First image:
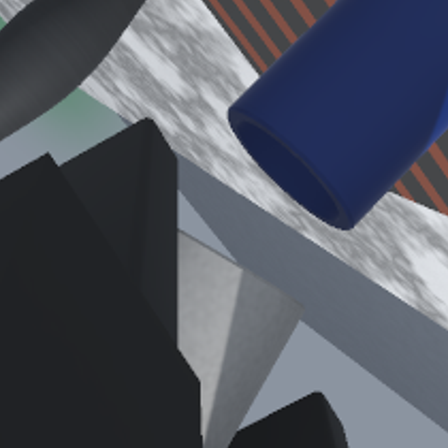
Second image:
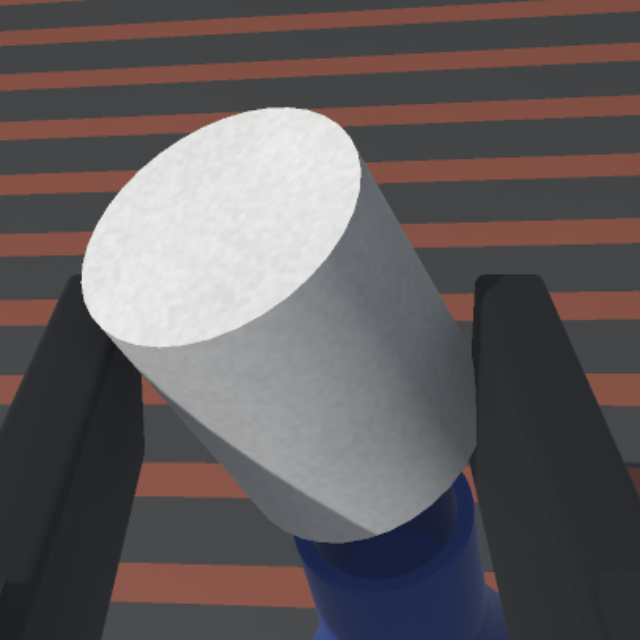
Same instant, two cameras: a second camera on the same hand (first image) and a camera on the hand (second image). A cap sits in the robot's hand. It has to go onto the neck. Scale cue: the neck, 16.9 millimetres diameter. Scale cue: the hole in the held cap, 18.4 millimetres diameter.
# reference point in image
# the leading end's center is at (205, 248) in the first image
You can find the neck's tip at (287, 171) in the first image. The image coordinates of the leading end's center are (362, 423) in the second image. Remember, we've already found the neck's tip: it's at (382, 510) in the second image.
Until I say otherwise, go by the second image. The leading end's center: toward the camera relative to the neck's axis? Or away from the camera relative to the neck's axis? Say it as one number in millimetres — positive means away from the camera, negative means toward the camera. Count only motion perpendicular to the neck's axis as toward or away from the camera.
+2
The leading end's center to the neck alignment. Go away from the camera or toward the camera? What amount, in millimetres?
toward, 2 mm
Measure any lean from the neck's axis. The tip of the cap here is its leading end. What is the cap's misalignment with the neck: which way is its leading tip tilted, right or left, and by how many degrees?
Right, 15 degrees
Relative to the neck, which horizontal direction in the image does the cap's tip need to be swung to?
Left
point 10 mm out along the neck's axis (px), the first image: (216, 243)
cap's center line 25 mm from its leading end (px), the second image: (233, 240)
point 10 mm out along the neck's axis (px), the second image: (367, 445)
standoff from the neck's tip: 11 mm
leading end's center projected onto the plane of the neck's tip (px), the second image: (378, 494)
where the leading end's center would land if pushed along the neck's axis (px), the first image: (280, 170)
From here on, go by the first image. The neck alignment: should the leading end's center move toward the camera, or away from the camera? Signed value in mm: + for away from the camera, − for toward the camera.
-2
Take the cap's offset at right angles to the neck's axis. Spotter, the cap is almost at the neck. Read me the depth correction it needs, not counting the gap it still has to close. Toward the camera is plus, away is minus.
+2 mm
